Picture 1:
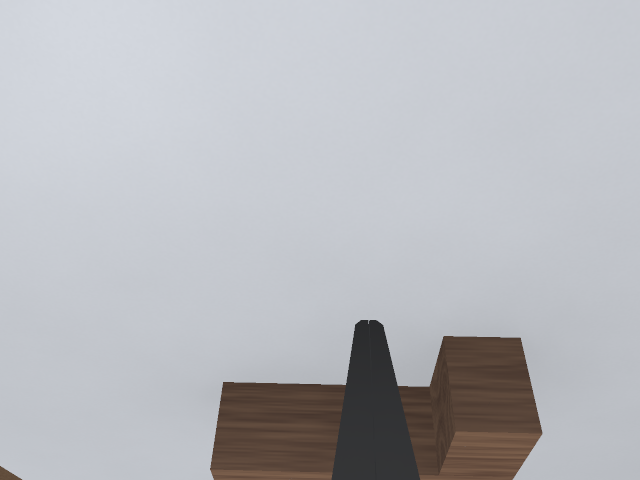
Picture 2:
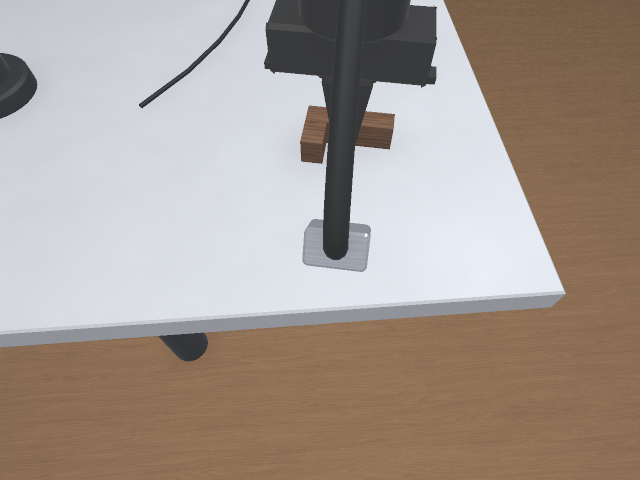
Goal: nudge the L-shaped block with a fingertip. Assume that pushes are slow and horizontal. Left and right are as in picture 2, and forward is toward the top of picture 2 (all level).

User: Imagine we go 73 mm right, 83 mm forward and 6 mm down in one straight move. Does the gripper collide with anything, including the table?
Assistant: Yes
